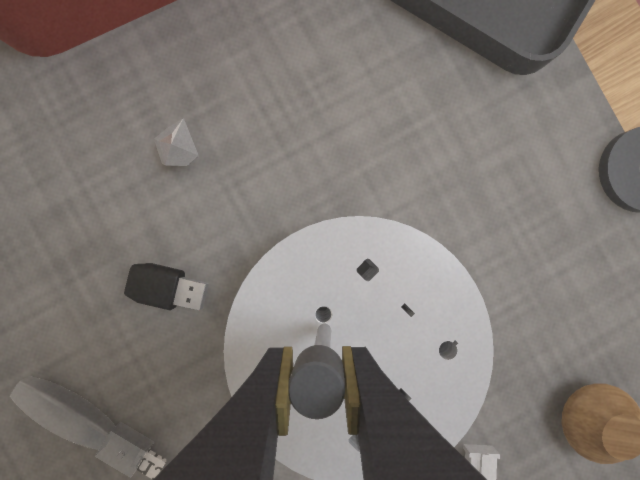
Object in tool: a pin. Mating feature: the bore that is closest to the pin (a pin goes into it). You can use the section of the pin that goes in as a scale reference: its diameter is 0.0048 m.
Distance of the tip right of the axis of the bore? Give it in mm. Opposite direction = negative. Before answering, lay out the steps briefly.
Tip at (324, 330), bore at (323, 314)
Gap along the axis ≈ 6.7 mm
Pushed straight in, it lands at (323, 325)
Its miss has a component of 0.5 px right
Scale that way ≈ 2.71 px/mm
Offset = 0.5 / 2.71 = 0.2 mm
=> 0.2
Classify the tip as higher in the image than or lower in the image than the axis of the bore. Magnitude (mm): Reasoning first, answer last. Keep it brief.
Tip at (324, 330), bore at (323, 314)
Gap along the axis ≈ 6.7 mm
Pushed straight in, it lands at (323, 325)
Its miss has a component of 10.7 px down in the image
Scale that way ≈ 2.72 px/mm
Offset = 10.7 / 2.72 = 3.9 mm
=> lower, 3.9 mm
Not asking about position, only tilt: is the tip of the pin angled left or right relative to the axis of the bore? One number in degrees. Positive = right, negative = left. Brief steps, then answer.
Tip at (324, 330)
30 mm back along its center line: (319, 364)
If it were straight, that would be at (327, 363)
The difference has a component of 7.9 px left
At about 3.99 px/mm, that's 7.9 / 3.99 = 2.0 mm
Its tail end leans asin(2.0 / 30) = 4° that way, so its tip points right
=> 4
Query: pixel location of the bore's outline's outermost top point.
(323, 306)
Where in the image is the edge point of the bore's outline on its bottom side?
(323, 322)
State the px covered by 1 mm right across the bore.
2.7
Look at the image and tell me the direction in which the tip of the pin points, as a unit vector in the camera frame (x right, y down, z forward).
[0.05, 0.01, 1.00]
